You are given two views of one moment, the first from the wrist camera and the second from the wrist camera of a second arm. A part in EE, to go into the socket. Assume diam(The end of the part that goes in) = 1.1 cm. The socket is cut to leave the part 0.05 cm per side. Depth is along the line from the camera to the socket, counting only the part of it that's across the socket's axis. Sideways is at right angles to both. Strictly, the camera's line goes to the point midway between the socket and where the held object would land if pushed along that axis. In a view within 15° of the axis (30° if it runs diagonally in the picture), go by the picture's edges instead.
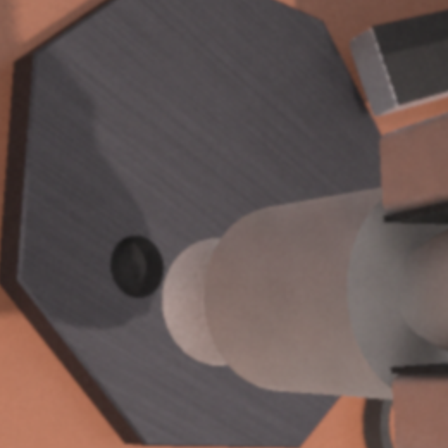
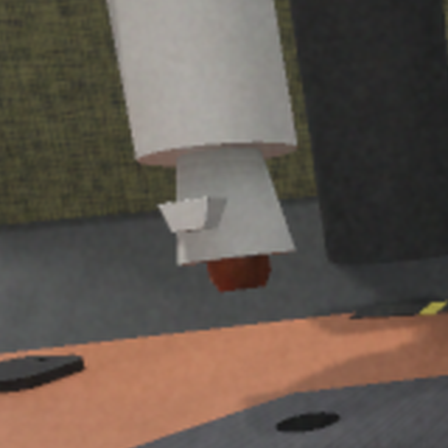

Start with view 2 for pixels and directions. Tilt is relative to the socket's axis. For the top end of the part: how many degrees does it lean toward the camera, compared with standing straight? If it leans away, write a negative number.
-8°
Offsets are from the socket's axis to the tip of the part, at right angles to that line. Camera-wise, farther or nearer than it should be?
Farther
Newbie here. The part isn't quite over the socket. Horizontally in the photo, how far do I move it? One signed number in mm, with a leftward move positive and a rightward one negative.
-7.7 mm
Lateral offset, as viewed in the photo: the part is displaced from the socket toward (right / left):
Left
